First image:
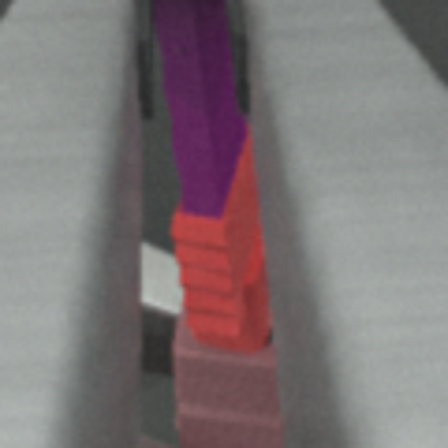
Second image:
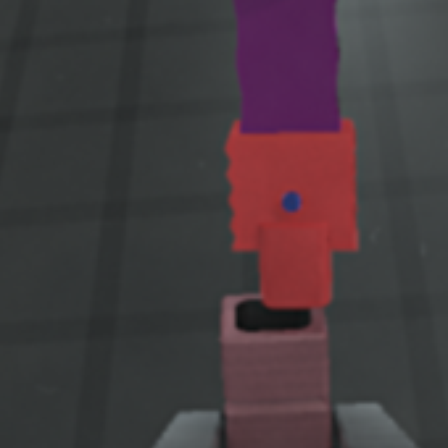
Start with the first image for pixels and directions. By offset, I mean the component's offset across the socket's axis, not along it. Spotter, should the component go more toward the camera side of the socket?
No
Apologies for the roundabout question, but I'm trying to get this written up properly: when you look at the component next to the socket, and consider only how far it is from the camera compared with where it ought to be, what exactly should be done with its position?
Move it farther from the camera
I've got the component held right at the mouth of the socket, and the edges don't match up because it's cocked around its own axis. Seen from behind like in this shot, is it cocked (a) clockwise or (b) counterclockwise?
a
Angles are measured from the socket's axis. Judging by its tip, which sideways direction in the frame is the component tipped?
Right
